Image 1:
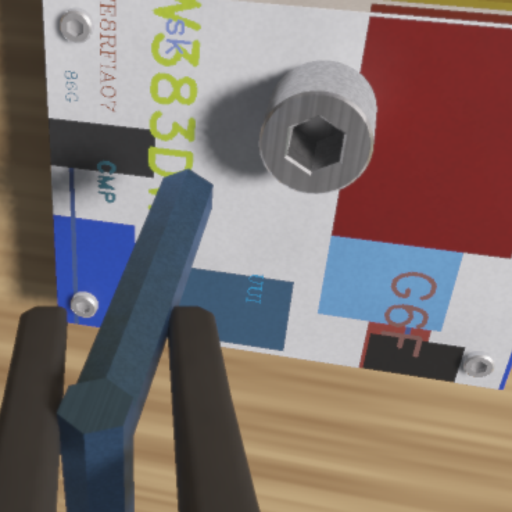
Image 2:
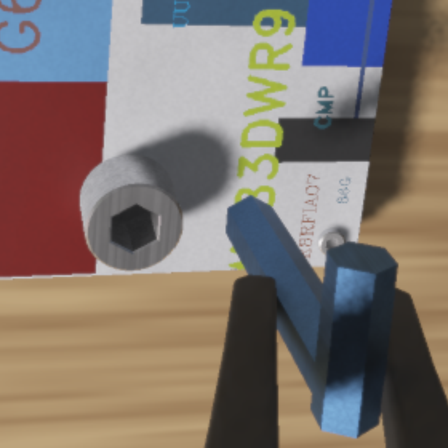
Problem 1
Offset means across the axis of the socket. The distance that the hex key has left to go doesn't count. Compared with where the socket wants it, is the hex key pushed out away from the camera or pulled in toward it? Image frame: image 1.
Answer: Pushed out
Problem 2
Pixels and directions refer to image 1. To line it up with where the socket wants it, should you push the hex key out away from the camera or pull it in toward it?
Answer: Pull in
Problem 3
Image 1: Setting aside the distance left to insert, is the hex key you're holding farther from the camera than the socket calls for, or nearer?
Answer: Farther
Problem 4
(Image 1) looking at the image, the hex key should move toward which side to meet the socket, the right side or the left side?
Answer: the right side
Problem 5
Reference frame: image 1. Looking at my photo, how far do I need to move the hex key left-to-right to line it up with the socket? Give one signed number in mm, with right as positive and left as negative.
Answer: +15.6 mm
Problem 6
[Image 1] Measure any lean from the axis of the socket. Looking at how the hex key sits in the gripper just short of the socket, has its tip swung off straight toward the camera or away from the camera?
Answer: Its tip has swung 5° toward the camera.
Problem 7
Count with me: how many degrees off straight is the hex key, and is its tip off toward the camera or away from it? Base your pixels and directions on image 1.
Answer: 5 degrees, toward the camera.
